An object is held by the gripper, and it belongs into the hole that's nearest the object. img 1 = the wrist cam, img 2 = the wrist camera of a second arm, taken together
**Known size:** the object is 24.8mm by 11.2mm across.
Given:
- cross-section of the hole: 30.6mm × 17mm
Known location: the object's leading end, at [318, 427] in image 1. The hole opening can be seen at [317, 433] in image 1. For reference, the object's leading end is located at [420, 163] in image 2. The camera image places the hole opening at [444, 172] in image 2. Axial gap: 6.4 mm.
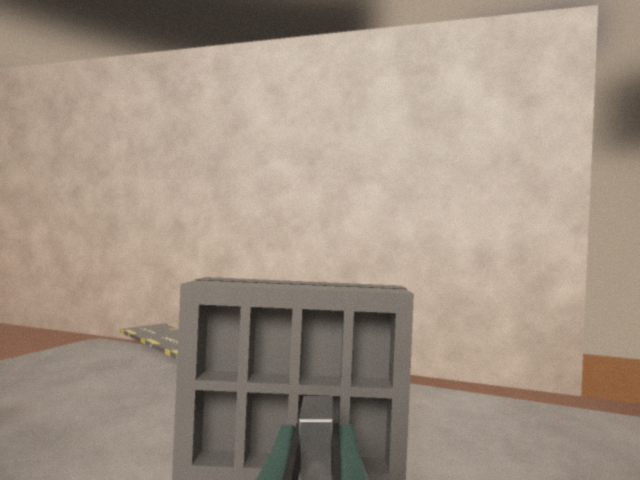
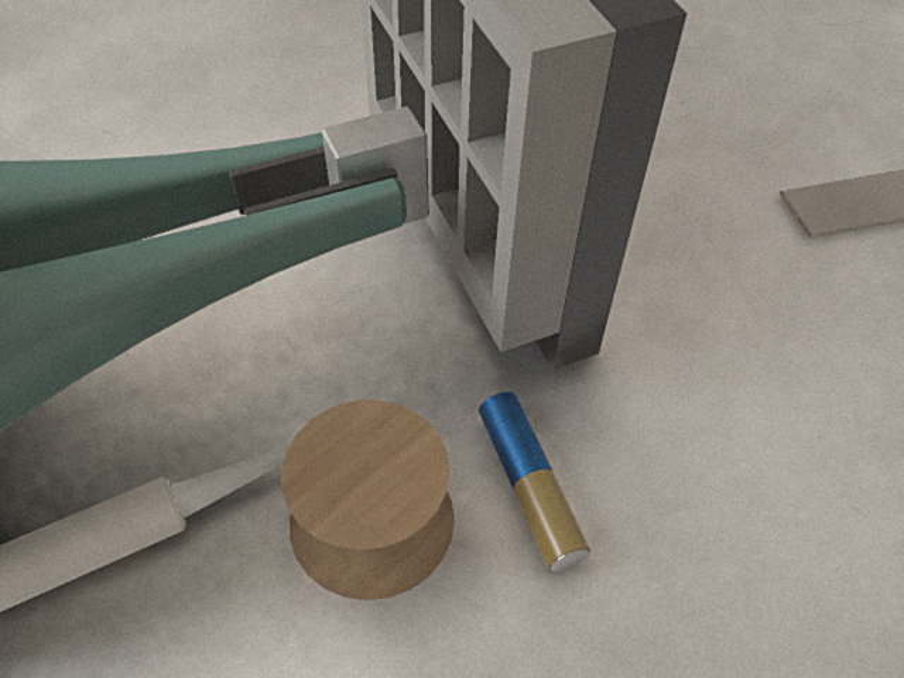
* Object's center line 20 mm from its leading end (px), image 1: [315, 455]
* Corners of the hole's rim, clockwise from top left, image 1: [298, 394], [340, 396], [337, 471], [295, 470]
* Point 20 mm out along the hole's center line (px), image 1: [315, 461]
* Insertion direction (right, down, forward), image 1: [0.00, 0.00, 1.00]
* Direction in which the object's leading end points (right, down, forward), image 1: [0.00, 0.00, 1.00]
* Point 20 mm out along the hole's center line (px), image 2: [366, 194]
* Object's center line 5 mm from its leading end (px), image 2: [400, 168]
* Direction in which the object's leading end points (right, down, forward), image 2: [0.92, -0.31, 0.25]
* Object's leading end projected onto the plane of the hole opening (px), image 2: [445, 156]
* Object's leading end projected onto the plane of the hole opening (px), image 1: [318, 419]

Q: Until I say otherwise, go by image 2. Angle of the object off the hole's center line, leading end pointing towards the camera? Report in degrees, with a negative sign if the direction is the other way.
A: 0

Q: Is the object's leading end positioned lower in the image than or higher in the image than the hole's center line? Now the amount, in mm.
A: Higher, 3.7 mm

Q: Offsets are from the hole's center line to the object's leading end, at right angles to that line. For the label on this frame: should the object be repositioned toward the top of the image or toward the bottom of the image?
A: Bottom

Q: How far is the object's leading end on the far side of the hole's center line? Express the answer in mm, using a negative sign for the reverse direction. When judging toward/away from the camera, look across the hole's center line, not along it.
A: -3.9

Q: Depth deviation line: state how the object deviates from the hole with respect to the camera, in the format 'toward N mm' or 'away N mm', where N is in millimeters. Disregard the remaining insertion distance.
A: toward 3.9 mm

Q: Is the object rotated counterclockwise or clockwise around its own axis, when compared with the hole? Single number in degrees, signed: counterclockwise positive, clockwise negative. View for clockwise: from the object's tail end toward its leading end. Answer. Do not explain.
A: 2

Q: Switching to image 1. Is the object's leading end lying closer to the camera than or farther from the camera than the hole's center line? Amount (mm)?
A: Closer, 5.4 mm
